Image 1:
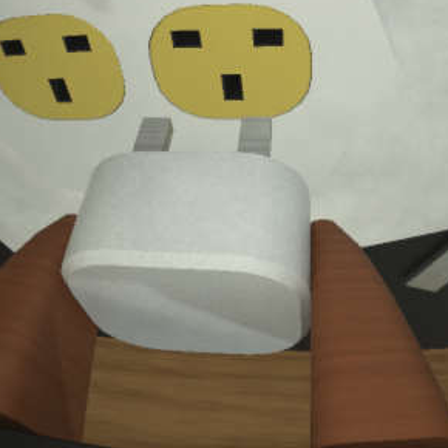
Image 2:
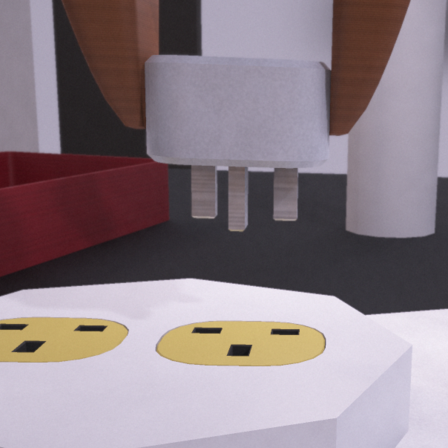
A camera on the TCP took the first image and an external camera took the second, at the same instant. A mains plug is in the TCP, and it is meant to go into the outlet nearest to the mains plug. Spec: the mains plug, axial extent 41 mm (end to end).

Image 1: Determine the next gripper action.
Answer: It's lined up and straight, so push it straight in.
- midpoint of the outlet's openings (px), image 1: (229, 66)
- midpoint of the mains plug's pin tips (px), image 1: (212, 152)
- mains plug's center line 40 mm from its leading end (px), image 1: (188, 309)
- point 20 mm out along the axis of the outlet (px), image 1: (220, 115)
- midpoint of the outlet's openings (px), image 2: (242, 341)
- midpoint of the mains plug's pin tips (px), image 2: (241, 224)
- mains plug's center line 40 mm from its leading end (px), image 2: (241, 66)
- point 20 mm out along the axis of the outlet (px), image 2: (242, 269)
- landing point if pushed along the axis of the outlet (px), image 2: (241, 341)
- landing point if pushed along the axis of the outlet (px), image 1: (229, 66)
